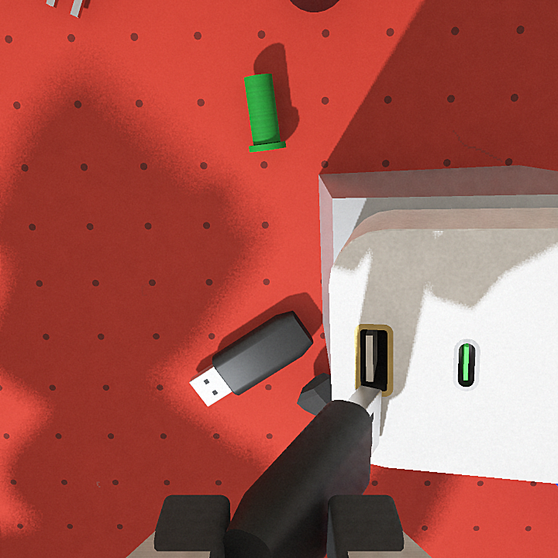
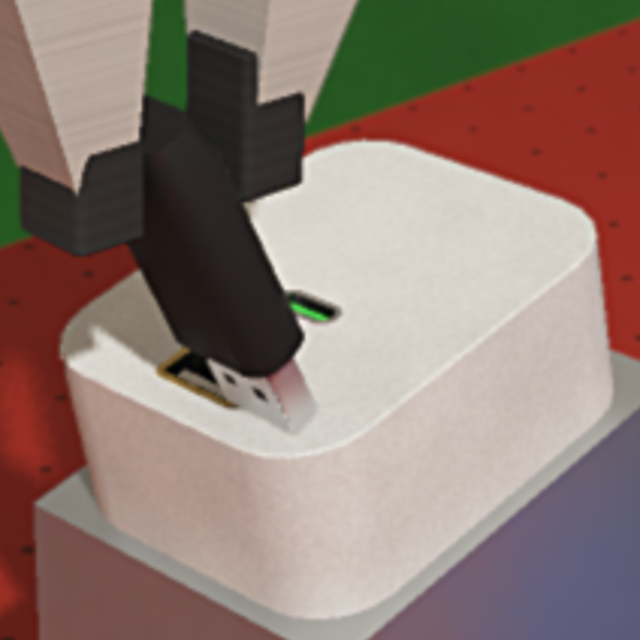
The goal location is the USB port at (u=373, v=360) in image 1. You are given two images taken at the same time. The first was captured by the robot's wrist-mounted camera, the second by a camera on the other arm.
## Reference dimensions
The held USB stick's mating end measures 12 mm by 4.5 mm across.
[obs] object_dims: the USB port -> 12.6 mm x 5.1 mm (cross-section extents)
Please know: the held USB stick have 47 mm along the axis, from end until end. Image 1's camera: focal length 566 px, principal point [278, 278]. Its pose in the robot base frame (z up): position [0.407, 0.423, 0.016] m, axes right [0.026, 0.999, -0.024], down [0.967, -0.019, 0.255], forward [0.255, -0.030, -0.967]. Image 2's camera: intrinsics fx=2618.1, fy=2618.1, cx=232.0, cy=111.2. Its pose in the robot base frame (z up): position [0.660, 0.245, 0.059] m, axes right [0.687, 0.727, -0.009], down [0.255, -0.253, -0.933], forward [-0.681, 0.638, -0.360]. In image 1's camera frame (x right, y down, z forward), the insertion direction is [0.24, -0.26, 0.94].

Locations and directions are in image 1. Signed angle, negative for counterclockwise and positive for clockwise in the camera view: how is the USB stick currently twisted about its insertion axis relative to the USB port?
3°
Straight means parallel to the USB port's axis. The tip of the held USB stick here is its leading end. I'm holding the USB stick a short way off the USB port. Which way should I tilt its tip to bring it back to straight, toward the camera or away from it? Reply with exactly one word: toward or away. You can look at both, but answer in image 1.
away
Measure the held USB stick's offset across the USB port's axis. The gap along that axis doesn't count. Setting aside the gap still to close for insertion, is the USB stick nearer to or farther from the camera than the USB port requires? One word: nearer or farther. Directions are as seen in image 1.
farther
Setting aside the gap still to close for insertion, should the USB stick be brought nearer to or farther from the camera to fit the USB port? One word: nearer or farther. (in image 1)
nearer
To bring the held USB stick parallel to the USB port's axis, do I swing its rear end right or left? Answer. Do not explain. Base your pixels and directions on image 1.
Right
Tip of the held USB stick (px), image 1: [369, 414]
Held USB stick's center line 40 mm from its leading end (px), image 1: [273, 544]
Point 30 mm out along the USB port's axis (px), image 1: [356, 443]
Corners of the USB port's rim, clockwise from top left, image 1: [359, 329], [387, 330], [387, 391], [360, 389]
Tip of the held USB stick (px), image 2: [273, 405]
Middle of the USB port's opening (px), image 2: [212, 376]
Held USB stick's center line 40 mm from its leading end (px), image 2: [155, 165]
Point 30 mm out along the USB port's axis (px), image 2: [169, 167]
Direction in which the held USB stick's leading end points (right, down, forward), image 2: [0.33, 0.72, 0.61]
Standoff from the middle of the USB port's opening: 0.7 mm
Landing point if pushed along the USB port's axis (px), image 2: [274, 410]
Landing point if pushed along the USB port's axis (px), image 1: [370, 413]
